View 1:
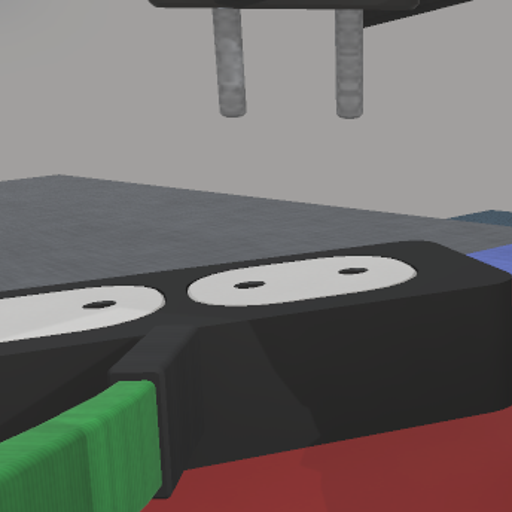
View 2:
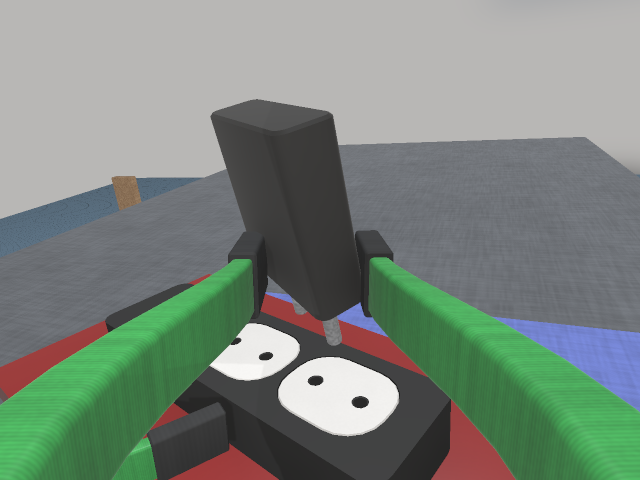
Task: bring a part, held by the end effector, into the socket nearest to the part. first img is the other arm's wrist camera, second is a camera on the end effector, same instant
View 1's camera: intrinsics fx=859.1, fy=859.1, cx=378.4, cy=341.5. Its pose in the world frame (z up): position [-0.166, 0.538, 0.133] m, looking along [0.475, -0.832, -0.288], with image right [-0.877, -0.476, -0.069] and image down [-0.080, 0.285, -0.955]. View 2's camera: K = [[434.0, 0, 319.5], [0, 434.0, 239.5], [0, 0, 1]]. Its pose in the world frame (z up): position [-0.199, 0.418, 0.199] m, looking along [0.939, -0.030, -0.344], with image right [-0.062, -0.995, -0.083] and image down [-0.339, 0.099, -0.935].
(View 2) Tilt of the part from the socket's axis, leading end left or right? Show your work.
Leading end at [317, 325]
50 mm back along its center line: [278, 172]
If it were straight, that would be at [301, 161]
The difference has a component of 22.3 px left
At about 3.9 px/mm, that's 22.3 / 3.9 = 5.7 mm
Its back end leans asin(5.7 / 50) = 7° that way, so its leading end points right
Answer: Right
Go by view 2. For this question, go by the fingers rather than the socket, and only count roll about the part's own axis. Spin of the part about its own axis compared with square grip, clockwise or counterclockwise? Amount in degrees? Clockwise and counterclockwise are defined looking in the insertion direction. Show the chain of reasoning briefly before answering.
Across its leading end, its midline runs from [311, 328] to [323, 322]
Square in the fingers, that would run from [310, 326] to [324, 324]
So it's rolled about 31° counterclockwise
Answer: Counterclockwise, 31°
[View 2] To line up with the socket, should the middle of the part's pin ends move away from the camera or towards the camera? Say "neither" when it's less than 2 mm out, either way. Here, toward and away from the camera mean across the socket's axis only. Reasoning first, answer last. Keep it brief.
View 2: leading end at [317, 325], socket at [337, 390]
View 1: leading end at [291, 116], socket at [302, 277]
Let g be the gap along the axis, d the offset away from view 2's camera, and s the offset to the right in view 2
s ≈ -4.3 mm
In view 2 it looks 19.2 mm out along the axis: 0.77 g + 0.63 d + 0.01 s = 19.2
In view 1 it looks 0.8 mm across the axis (right is positive): -0.81 d + 0.59 s = 0.8
Solving: g = 28.4 mm, d = -4.1 mm
Answer: Away
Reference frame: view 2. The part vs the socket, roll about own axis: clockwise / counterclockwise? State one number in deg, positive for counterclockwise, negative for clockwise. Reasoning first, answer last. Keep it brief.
Across its leading end, its midline runs from [311, 328] to [323, 322]
Matched to the socket, that would run from [313, 329] to [321, 321]
So it's rolled about 19° clockwise
Answer: -19
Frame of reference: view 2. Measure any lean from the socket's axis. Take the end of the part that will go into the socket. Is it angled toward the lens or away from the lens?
Away from the lens
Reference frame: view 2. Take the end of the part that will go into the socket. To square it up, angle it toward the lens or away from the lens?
Toward the lens
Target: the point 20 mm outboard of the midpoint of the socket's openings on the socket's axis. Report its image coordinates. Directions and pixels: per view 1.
[291, 164]
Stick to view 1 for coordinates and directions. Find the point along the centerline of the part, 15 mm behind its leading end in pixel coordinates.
[287, 18]
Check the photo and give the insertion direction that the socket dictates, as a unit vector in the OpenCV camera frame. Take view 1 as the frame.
[0.07, 0.96, 0.29]
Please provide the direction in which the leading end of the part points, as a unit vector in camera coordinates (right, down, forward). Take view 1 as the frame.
[-0.01, 0.89, 0.45]
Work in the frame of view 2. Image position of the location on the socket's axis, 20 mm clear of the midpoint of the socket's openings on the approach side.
[332, 339]
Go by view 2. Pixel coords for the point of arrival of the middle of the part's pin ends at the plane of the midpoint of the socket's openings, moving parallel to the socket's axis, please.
[325, 400]
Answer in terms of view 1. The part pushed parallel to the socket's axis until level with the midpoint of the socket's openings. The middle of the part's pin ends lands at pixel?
[307, 284]
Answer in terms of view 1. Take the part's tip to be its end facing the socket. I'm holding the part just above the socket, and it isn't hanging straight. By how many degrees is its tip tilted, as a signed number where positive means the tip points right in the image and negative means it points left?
-3°
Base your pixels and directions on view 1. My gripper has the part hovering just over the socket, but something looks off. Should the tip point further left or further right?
Further right.
